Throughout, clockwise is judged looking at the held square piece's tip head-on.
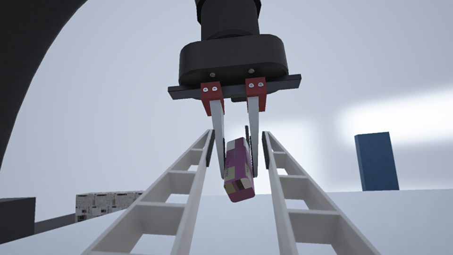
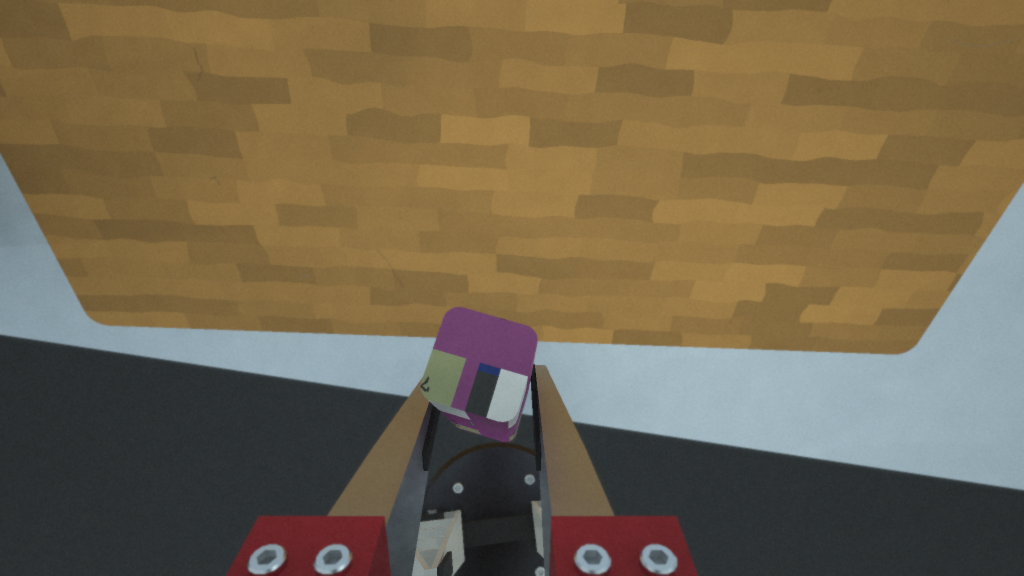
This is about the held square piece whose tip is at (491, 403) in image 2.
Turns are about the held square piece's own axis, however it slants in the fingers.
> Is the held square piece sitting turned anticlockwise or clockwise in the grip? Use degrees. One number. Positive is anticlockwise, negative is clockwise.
16
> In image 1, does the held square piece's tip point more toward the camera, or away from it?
toward
